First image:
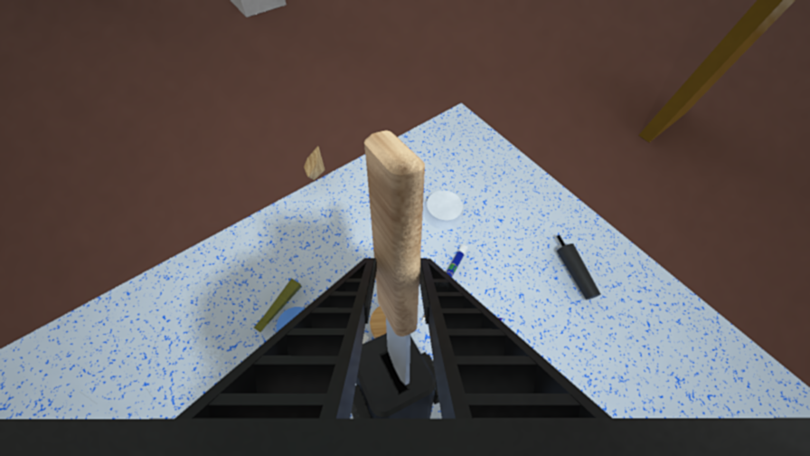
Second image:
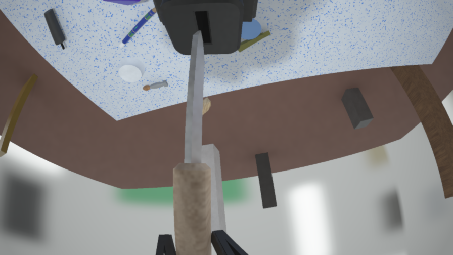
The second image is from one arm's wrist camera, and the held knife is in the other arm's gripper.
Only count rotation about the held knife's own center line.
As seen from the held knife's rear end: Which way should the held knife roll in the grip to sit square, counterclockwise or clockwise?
Clockwise
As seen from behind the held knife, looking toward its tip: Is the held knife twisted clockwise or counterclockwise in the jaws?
Counterclockwise
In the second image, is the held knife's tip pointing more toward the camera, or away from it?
Away
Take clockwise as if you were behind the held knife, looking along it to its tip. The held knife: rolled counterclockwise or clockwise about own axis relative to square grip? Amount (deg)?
Counterclockwise, 26.6 degrees
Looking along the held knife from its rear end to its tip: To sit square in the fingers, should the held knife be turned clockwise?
Yes
